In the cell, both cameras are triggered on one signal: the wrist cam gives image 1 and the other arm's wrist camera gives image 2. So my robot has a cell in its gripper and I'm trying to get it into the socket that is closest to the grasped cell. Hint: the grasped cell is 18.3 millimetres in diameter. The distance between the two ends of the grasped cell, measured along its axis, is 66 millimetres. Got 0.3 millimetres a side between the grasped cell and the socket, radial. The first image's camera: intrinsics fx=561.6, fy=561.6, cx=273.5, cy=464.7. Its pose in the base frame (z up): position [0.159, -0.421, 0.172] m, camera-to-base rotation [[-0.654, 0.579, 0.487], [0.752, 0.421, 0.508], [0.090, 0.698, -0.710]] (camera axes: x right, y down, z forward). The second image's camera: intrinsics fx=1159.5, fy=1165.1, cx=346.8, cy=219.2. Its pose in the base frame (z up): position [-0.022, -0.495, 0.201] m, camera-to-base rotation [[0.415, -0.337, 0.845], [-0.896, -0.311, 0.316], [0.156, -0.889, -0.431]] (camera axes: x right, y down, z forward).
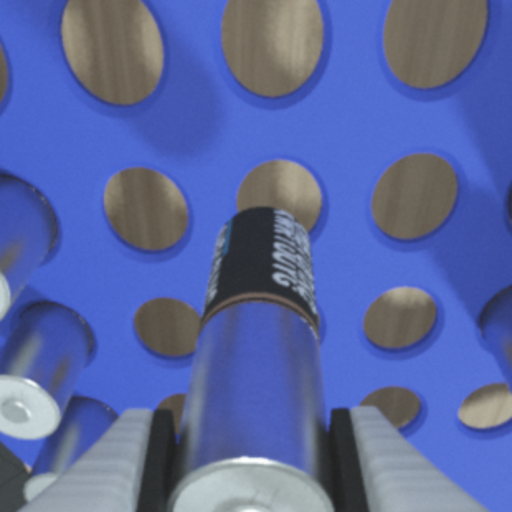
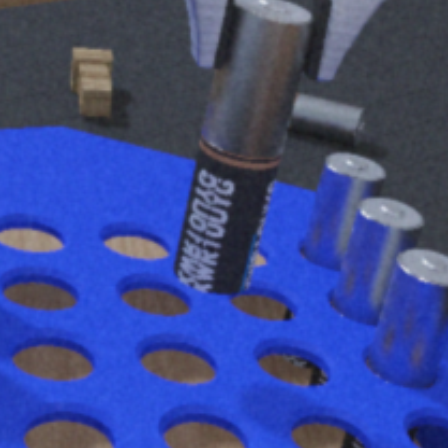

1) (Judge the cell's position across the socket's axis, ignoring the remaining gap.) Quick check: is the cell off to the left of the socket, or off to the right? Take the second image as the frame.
It's off to the right.
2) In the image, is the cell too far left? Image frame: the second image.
No
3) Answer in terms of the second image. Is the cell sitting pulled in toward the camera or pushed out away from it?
Pushed out away from the camera, 1 mm.
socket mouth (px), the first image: [278, 209]
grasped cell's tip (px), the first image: [263, 255]
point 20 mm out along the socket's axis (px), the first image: [278, 249]
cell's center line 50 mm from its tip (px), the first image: [254, 430]
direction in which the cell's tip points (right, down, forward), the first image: [0.01, -0.70, 0.71]
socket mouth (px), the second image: [180, 357]
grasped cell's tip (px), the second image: [211, 275]
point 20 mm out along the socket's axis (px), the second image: [197, 285]
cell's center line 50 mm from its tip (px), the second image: [257, 74]
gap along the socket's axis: 23 mm
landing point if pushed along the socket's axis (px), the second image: [192, 358]
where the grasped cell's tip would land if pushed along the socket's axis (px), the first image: [265, 209]
